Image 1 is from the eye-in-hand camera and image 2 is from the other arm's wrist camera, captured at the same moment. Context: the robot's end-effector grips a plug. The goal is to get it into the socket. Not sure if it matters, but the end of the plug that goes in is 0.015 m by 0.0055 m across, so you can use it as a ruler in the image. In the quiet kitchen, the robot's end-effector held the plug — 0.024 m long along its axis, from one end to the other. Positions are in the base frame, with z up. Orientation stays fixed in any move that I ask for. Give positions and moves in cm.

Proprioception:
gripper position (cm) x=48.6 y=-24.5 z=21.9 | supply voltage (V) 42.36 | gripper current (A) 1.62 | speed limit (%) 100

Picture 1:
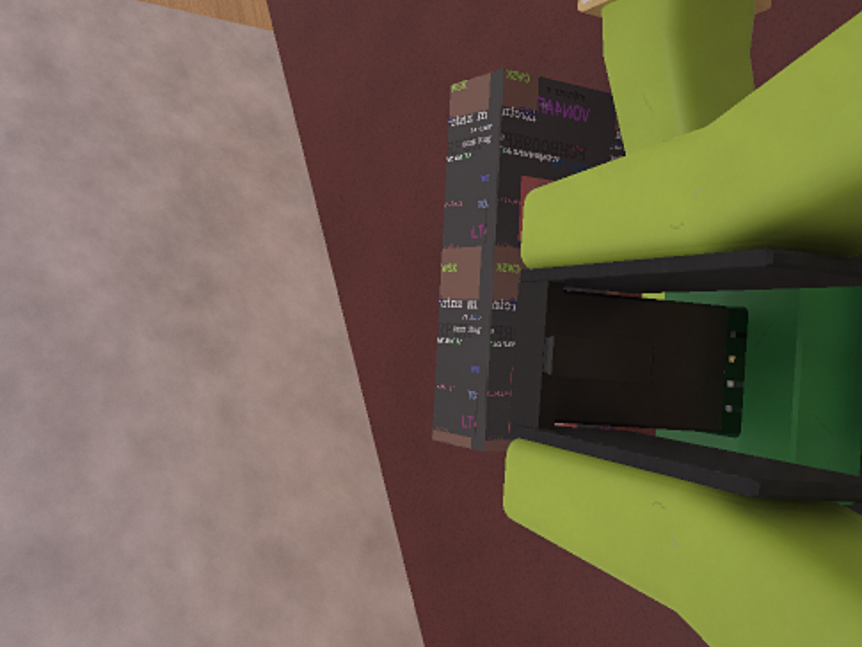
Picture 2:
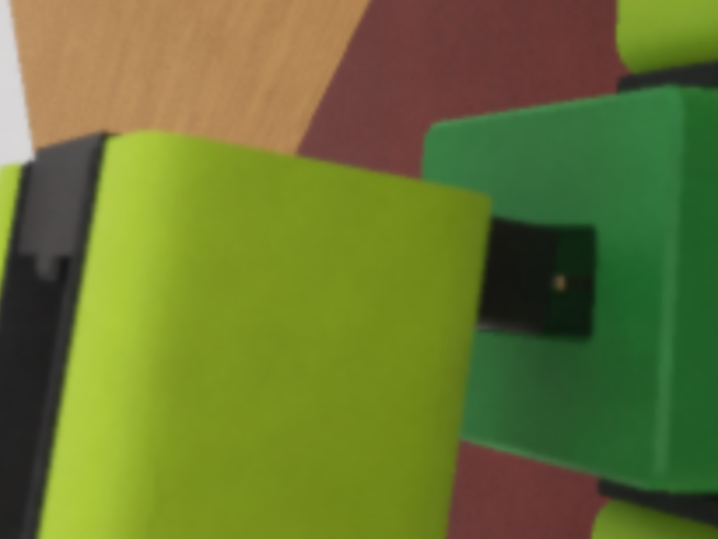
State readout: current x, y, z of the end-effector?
x=48.6 y=-24.5 z=21.9
